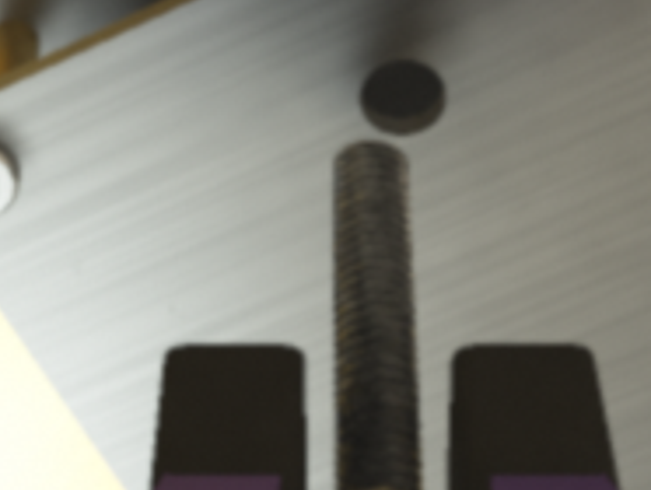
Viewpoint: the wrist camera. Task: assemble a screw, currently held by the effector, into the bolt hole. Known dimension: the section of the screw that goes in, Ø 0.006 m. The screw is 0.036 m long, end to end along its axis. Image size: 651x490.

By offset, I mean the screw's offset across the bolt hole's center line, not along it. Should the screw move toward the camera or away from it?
toward
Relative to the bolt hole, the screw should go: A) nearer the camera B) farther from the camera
A
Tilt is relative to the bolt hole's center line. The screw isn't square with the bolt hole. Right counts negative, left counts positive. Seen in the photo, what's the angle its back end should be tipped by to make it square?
-2.6°
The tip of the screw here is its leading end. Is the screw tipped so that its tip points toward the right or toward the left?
Its tip points toward the right.
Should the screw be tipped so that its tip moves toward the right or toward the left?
Its tip should move toward the left.
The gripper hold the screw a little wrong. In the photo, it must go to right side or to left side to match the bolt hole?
Right side
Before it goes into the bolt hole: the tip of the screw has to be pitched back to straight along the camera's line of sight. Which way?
Away from the lens
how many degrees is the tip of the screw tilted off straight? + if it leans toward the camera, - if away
+18.6°
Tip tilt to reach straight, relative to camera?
18.6° away from the camera.
